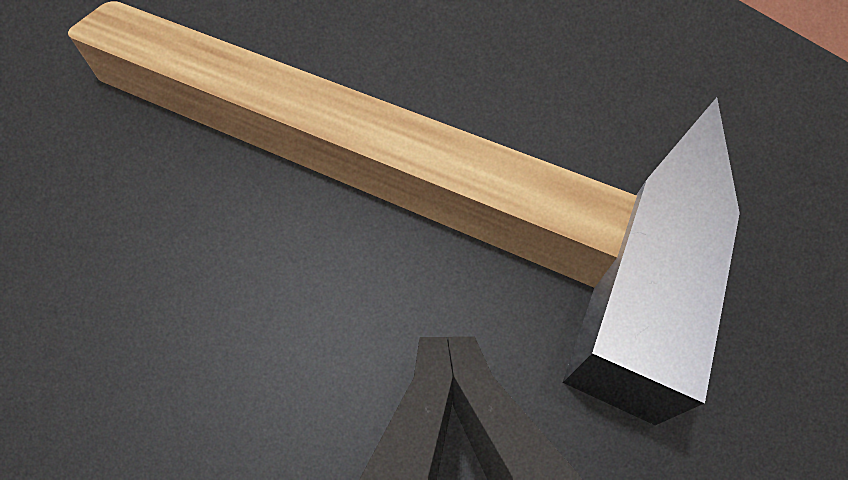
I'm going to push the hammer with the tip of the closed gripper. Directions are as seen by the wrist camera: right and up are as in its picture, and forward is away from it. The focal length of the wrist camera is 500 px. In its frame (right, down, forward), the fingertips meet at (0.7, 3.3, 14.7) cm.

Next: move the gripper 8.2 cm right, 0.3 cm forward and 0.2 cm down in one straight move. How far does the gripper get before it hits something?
About 2.8 cm

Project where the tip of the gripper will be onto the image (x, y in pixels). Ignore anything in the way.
(720, 356)
